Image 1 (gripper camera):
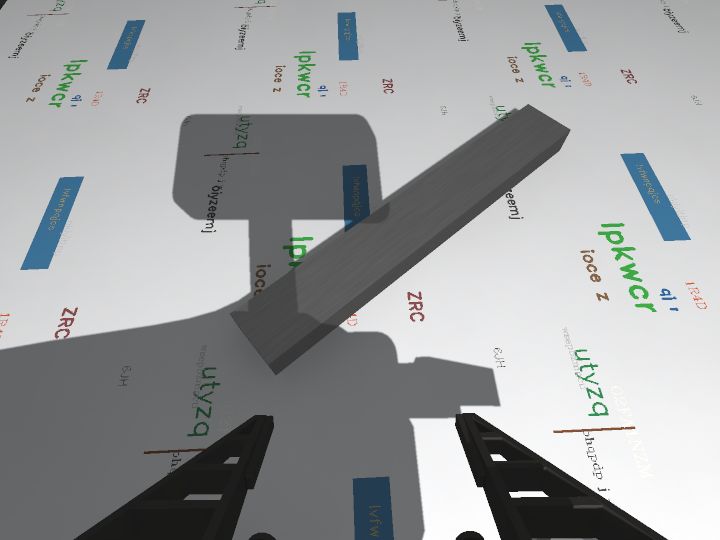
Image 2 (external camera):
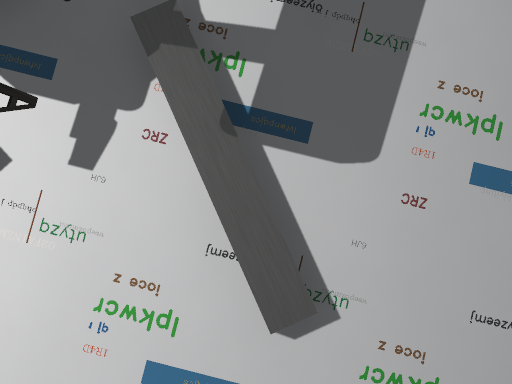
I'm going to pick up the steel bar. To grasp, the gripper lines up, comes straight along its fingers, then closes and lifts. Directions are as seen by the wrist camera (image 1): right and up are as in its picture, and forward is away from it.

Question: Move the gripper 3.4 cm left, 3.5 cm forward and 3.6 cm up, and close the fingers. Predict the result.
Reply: The fingers miss it, and close on air.

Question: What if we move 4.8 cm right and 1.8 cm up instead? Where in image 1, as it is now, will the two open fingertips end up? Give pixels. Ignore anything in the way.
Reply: (433, 361) and (615, 359)

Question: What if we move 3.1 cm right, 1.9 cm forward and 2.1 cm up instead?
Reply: (374, 341) and (532, 339)

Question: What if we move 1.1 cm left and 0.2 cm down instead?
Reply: (236, 429) and (417, 427)

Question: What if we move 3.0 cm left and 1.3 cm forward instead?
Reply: (191, 406) and (354, 404)
